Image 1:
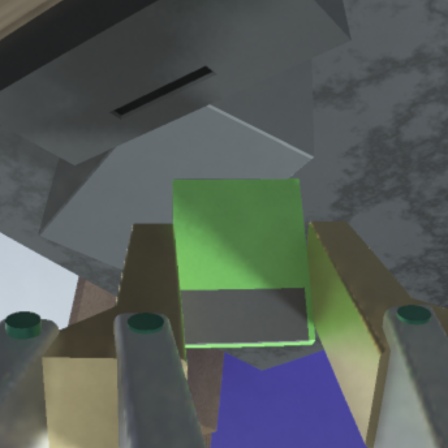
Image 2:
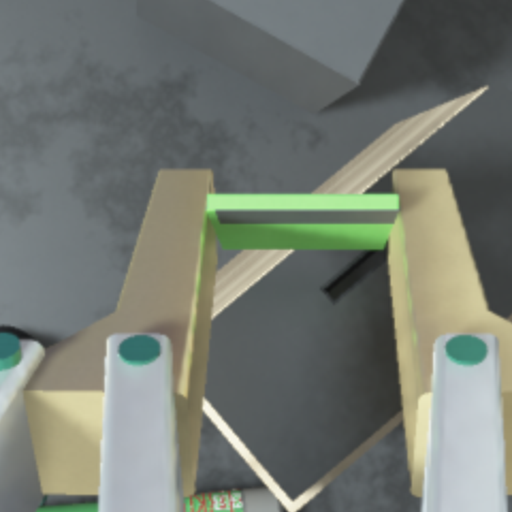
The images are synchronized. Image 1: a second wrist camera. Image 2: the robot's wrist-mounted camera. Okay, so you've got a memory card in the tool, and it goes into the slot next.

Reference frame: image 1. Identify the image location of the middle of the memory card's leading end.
(235, 181)
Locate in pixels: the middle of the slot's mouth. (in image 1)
(161, 93)
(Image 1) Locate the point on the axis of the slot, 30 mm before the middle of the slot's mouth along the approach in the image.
(163, 226)
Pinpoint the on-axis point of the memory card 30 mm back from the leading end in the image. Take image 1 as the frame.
(245, 334)
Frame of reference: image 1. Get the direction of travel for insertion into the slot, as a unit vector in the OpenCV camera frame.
[0.00, -0.84, 0.54]
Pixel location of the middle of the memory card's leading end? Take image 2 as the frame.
(302, 242)
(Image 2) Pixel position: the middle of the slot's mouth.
(384, 247)
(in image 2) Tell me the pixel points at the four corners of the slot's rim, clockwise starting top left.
(323, 288), (434, 195), (444, 207), (334, 300)
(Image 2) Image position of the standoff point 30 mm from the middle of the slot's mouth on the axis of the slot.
(398, 215)
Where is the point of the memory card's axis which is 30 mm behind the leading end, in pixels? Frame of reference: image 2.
(302, 205)
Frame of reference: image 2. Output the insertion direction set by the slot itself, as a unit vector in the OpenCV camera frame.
[0.00, 0.17, 0.98]
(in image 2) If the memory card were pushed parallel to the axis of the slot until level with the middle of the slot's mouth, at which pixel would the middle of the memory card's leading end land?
(302, 263)
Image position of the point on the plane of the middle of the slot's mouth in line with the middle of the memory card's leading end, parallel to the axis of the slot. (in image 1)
(228, 86)
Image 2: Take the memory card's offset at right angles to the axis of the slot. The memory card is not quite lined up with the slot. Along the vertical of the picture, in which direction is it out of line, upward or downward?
Downward
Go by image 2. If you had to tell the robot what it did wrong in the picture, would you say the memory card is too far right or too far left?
I'd say it's too far left.
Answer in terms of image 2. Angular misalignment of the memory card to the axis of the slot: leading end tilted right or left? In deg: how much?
0°
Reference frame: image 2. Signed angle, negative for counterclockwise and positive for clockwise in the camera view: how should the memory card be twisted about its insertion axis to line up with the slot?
-40°
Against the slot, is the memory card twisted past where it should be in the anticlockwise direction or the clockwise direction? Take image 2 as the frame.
clockwise
